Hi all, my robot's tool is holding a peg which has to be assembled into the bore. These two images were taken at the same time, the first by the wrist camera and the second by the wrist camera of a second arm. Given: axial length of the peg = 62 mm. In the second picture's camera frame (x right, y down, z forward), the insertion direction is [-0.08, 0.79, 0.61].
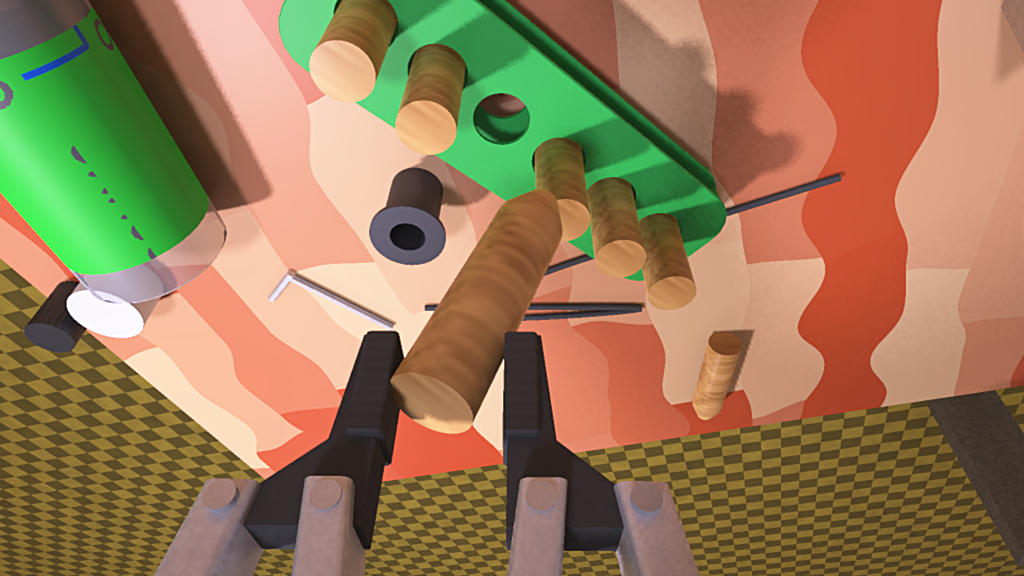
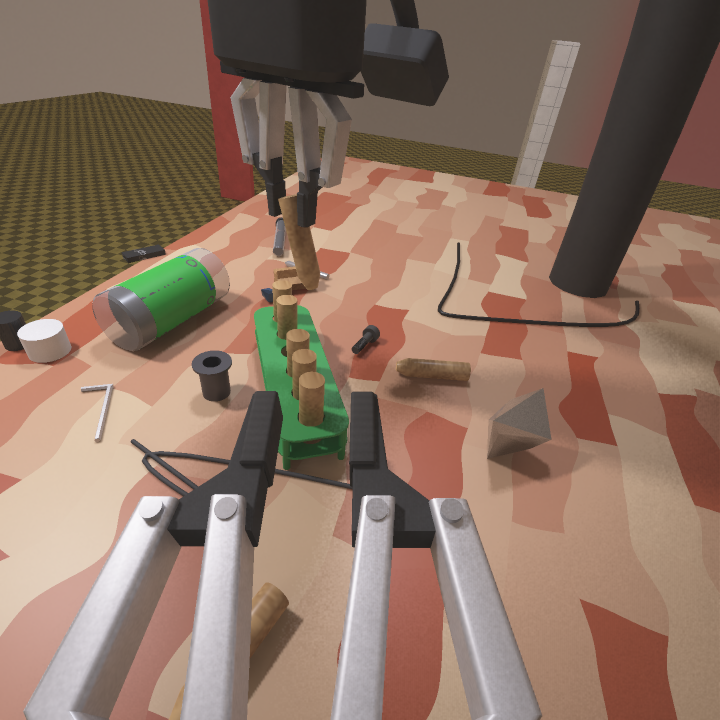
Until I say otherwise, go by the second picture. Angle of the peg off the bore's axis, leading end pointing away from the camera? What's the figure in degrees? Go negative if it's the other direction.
-14
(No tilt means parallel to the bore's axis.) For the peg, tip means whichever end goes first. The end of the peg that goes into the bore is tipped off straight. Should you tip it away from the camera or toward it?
away
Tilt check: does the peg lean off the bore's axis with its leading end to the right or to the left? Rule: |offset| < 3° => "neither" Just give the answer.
Right
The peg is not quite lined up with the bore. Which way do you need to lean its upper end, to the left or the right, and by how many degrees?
To the right, 14°
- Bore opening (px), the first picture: (501, 119)
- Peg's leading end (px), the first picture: (542, 203)
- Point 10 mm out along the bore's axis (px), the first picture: (500, 136)
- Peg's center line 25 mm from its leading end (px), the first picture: (505, 269)
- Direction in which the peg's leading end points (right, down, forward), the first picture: [0.34, -0.65, 0.68]
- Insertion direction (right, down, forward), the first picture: [0.01, -0.70, 0.71]
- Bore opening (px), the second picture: (292, 350)
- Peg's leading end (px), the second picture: (312, 288)
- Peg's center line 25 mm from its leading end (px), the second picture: (303, 252)
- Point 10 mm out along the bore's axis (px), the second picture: (292, 340)
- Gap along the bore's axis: 55.5 mm
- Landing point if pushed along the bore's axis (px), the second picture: (311, 351)
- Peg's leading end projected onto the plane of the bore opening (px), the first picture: (537, 92)
